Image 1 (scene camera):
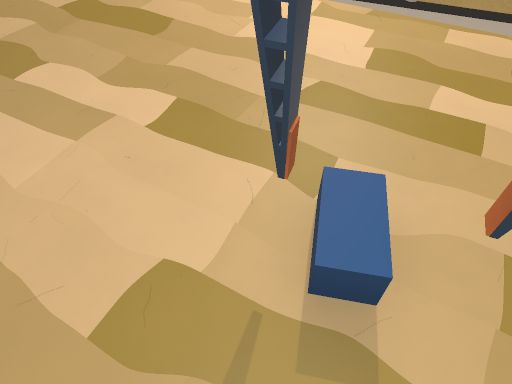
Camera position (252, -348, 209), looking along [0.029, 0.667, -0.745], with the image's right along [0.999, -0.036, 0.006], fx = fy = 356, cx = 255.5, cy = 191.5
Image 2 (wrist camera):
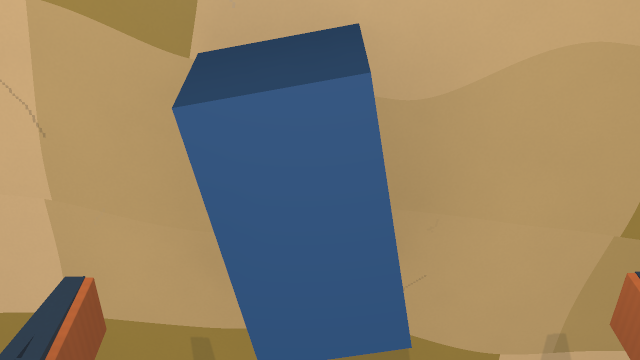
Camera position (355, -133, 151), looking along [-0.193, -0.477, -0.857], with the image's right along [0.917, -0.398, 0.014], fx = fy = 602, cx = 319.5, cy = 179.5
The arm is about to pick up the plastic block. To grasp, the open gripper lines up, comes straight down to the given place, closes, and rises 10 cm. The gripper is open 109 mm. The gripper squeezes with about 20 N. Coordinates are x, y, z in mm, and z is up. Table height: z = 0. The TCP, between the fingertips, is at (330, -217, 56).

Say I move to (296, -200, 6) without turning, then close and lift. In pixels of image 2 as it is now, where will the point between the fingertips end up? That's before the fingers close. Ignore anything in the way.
(212, 174)

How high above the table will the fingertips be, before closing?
6 mm

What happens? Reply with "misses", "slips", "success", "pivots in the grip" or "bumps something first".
success

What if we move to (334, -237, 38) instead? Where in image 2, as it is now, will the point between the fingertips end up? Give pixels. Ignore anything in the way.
(400, 302)

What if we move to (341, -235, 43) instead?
(429, 301)
